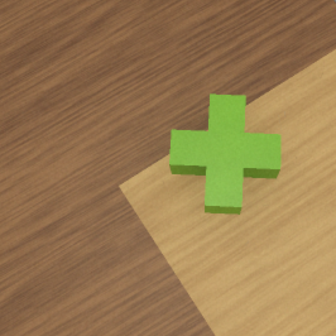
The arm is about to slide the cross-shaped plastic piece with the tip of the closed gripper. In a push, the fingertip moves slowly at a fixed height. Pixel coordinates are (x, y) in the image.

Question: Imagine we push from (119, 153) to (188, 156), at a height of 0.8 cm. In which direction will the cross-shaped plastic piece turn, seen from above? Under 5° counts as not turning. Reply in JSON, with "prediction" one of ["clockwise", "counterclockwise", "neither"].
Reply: {"prediction": "neither"}
